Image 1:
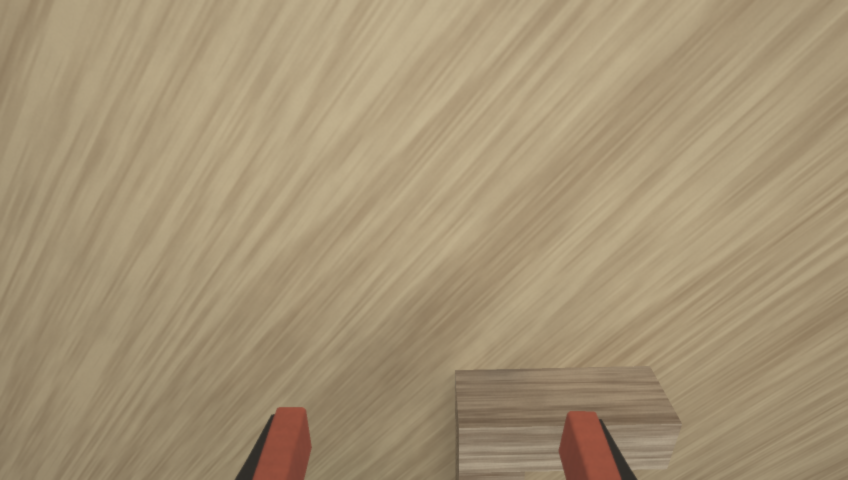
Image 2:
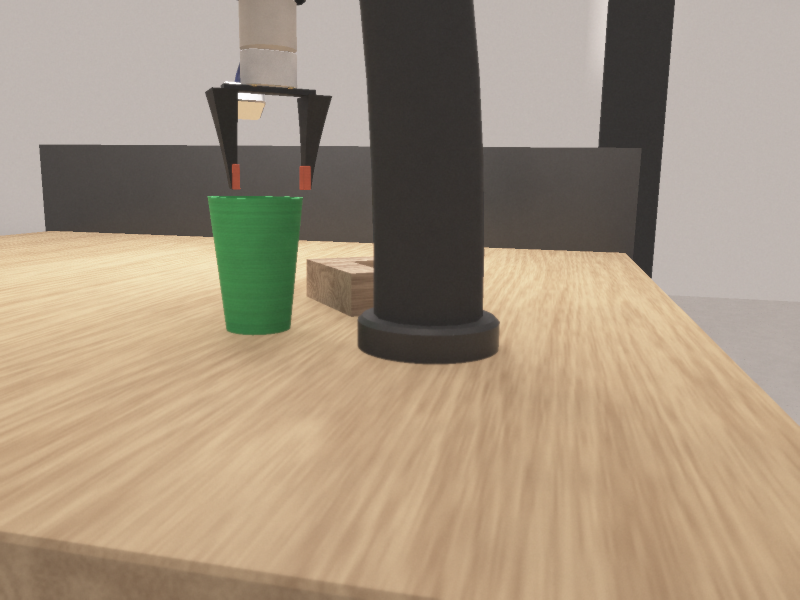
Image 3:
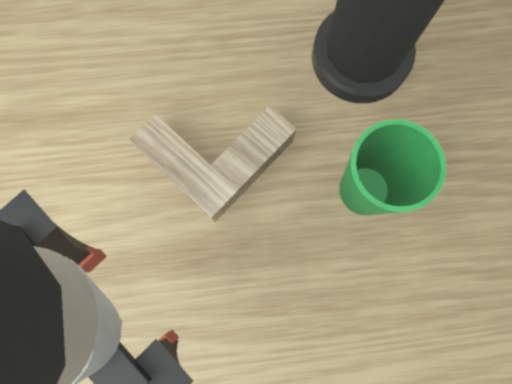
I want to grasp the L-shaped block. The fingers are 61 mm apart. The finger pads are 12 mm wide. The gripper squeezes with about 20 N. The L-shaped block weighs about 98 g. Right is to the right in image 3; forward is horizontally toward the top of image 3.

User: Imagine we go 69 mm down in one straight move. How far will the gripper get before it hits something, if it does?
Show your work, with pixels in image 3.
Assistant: Path of the gripper's tip: (130, 300) to (155, 294)
Height above the table: 93 mm to 24 mm
Nothing is in the way.
Answer: All the way
